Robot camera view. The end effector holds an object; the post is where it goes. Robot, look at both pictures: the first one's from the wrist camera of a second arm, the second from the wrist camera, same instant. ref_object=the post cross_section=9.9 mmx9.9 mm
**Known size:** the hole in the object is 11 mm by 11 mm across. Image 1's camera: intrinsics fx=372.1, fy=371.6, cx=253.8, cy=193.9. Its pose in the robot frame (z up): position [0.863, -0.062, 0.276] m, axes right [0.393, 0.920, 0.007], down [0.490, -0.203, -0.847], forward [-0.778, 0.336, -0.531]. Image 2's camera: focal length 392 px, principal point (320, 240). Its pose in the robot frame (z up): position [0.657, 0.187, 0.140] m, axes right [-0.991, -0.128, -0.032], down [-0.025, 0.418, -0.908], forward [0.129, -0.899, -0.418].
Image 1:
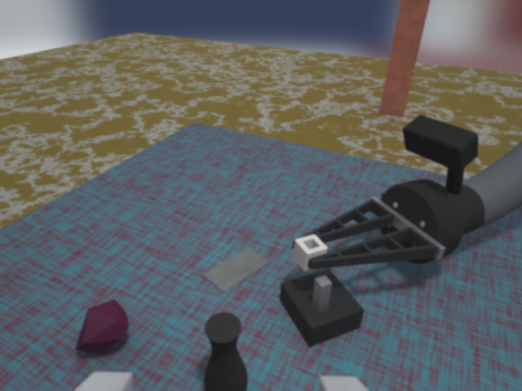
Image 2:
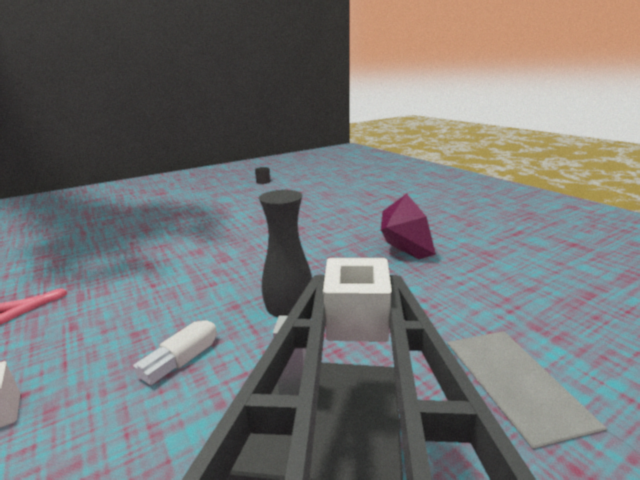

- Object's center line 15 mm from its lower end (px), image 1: (310, 247)
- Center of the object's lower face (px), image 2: (357, 321)
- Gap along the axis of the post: 2.1 mm
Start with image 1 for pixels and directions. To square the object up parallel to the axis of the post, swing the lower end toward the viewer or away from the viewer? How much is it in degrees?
Away, 1.2°
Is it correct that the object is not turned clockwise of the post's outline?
Yes
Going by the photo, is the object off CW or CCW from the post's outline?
It's off 2.5° CCW.
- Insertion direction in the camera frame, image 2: [0.03, 0.91, 0.42]
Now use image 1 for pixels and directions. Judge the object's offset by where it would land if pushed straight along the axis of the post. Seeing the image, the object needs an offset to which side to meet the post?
The right
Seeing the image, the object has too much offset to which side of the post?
The left
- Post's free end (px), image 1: (323, 280)
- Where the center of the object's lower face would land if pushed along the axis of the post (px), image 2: (357, 326)
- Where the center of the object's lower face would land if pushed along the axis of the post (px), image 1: (308, 263)
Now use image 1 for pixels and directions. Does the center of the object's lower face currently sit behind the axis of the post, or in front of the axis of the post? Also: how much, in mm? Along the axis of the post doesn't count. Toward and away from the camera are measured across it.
Behind, 18.3 mm
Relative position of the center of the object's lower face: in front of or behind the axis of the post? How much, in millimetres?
Behind, 18.3 mm
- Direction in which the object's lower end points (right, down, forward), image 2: [0.05, 0.89, 0.46]
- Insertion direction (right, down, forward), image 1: [-0.01, 0.85, 0.53]
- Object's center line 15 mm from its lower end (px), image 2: (357, 285)
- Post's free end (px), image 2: (290, 324)
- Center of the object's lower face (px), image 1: (308, 261)
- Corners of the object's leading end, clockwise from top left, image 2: (329, 303), (385, 304), (389, 342), (325, 341)
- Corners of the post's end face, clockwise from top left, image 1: (315, 278), (325, 275), (332, 283), (321, 286)
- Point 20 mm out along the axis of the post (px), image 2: (286, 274)
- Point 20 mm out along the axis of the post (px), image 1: (326, 262)
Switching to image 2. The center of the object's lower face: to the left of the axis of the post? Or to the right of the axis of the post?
Right
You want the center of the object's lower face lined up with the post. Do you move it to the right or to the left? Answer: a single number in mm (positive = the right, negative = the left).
-23.2
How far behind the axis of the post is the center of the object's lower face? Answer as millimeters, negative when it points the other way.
-2.4
